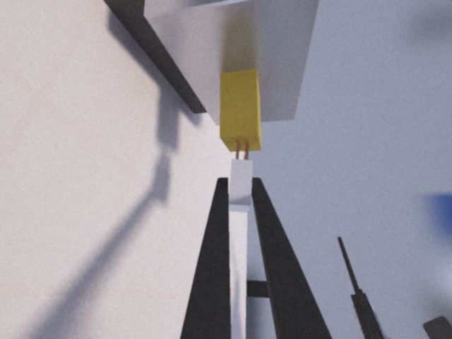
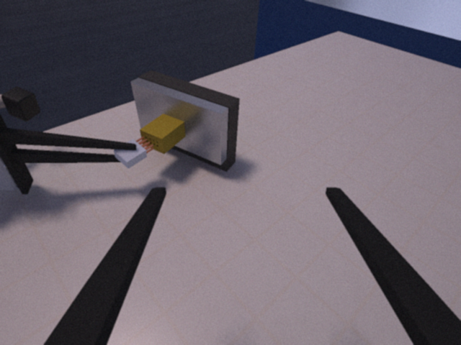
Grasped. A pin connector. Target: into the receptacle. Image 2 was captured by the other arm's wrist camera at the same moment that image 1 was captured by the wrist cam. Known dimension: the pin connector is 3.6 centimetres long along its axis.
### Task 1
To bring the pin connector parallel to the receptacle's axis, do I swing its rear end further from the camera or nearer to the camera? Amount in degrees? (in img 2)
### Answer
Nearer, 9°
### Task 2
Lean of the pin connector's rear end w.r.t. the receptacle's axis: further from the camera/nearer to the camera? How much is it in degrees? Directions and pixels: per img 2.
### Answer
Further, 9°
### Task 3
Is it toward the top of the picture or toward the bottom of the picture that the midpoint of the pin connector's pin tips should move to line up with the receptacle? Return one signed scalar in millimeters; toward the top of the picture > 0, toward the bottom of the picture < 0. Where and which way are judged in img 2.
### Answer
-1.6
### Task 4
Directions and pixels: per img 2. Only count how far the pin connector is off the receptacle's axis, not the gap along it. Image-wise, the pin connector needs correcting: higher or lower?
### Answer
Lower
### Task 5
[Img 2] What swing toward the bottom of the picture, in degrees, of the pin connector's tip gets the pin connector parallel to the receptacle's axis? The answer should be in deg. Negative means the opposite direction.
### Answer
-5
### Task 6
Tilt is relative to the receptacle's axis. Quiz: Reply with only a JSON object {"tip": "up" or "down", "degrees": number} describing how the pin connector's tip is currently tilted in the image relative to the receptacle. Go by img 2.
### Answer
{"tip": "down", "degrees": 5}
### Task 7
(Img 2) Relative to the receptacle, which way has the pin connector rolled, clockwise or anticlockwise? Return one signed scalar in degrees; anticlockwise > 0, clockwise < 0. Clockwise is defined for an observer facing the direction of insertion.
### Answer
-11
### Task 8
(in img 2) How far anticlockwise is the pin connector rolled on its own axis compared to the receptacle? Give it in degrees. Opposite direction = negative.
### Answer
-11
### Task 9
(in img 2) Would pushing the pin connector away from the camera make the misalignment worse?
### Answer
Yes
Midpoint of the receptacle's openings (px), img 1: (242, 144)
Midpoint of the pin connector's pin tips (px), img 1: (242, 148)
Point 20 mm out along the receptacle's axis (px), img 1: (243, 177)
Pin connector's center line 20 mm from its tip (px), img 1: (240, 180)
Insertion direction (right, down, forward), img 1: [0.00, -0.98, 0.21]
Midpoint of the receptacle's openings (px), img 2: (151, 142)
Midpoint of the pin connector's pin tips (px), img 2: (148, 142)
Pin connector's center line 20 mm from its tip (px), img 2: (133, 151)
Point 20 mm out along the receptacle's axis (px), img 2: (139, 151)
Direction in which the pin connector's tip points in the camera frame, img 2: [0.64, -0.55, 0.54]
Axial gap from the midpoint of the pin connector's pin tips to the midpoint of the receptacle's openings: 2.9 mm
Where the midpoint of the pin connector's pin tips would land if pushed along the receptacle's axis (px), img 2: (150, 141)
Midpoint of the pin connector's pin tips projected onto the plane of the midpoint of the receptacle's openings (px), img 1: (241, 143)
